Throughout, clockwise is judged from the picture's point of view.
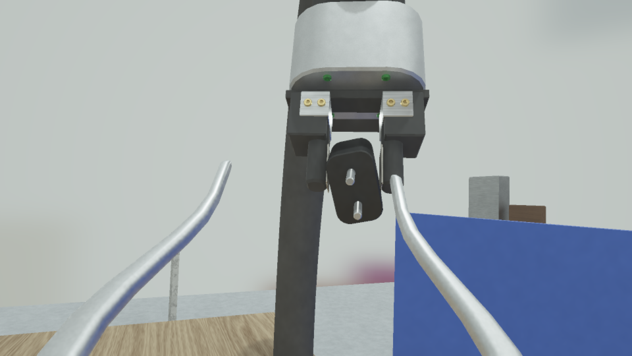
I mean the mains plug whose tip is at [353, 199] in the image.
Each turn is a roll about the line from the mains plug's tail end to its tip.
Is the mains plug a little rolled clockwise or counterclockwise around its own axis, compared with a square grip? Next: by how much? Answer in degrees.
Counterclockwise, 13 degrees
